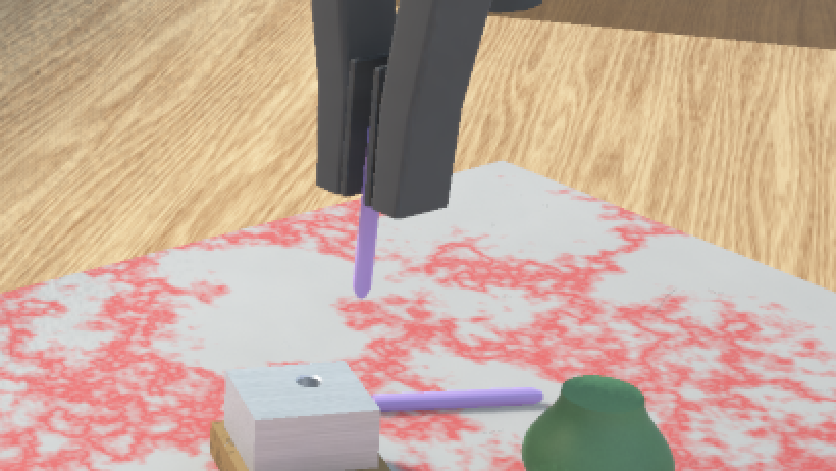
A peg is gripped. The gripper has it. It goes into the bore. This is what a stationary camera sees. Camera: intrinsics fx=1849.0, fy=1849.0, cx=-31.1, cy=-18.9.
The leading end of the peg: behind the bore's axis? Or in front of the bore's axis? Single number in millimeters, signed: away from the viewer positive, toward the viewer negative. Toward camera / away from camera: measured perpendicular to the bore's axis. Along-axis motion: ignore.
5.2
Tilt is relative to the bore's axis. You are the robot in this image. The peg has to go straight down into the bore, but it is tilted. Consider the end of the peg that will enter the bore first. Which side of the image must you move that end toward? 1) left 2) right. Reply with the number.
2
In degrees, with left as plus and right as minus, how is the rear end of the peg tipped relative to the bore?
-2.8°
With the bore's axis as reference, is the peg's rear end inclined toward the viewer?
Yes
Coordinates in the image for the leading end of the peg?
(360, 295)
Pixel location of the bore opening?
(309, 381)
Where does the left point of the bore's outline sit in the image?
(297, 380)
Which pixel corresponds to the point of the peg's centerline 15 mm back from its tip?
(366, 243)
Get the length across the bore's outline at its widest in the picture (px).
24
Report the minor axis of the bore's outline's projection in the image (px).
11
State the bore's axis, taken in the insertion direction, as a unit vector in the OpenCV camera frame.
[0.01, 0.97, 0.26]
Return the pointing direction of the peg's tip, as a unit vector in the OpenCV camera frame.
[-0.01, 0.92, 0.38]
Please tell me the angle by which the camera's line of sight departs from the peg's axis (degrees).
58.8
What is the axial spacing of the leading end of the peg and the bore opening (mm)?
22.2
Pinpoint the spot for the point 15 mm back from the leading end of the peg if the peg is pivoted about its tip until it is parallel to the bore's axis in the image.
(363, 240)
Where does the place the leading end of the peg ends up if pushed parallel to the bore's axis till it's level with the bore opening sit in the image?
(357, 375)
